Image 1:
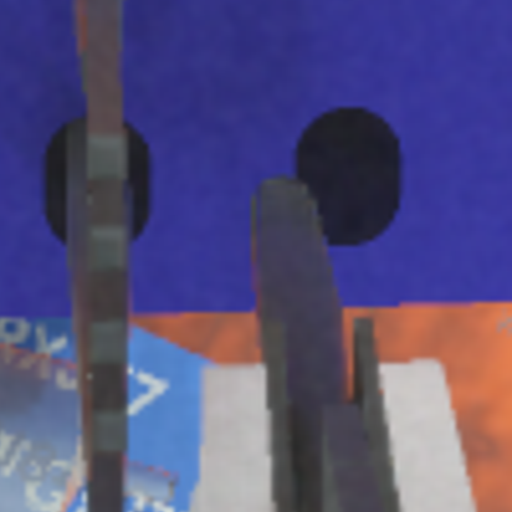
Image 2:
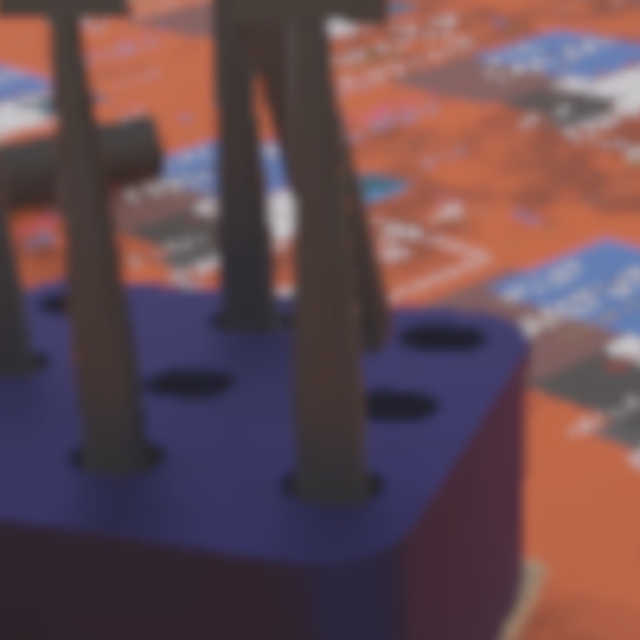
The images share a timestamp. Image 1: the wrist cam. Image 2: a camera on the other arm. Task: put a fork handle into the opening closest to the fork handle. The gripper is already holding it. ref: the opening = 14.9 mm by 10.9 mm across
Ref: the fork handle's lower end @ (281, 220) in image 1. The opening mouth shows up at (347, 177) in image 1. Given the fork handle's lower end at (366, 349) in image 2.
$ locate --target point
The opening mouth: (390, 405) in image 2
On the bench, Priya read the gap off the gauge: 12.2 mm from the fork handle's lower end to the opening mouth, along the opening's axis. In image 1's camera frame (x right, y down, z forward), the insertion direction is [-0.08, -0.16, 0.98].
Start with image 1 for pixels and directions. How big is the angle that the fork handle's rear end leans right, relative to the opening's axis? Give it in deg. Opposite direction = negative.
0
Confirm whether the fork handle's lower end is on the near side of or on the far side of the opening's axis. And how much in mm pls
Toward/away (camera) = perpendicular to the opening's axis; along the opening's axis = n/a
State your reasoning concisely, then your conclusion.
Image 1: leading end at (281, 220), opening at (347, 177)
Image 2: leading end at (366, 349), opening at (390, 405)
Let g be the gap along the axis, d the offset away from image 1's camera, and s the offset to the right in image 1
s ≈ -7.4 mm
In image 1 it looks 2.0 mm out along the axis: 0.39 g + 0.92 d + 0.04 s = 2.0
In image 2 it looks 7.9 mm out along the axis: 0.9 g - 0.03 d + 0.43 s = 7.9
Solving: g = 12.2 mm, d = -2.7 mm
Answer: Near side, 2.7 mm
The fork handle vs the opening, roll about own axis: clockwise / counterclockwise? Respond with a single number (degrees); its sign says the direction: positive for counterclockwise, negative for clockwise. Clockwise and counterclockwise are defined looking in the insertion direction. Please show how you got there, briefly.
Across its leading end, its midline runs from (262, 221) to (300, 220)
Matched to the opening, that would run from (262, 220) to (300, 220)
So it's rolled about 0°
Answer: 0
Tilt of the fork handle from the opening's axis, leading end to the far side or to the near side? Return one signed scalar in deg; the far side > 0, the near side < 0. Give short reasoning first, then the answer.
If it were straight, the fork handle would be seen about 23° from end-on
It's seen about 11° from end-on
Its rear end leans 23 - 11 = 12° to the near side, so its leading end points to the far side
Answer: 12
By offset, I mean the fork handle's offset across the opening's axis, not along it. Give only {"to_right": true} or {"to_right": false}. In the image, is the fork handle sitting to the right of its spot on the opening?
{"to_right": false}
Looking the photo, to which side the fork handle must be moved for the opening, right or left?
Right
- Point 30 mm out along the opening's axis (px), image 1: (388, 304)
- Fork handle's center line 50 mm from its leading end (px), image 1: (304, 356)
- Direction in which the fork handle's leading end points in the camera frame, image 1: [-0.02, 0.04, 1.00]
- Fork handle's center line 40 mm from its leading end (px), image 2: (293, 68)
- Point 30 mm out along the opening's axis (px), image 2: (386, 208)
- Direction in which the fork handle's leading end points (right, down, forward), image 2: [0.29, 0.82, 0.50]
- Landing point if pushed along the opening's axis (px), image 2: (369, 428)
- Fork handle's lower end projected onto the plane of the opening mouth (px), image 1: (270, 172)
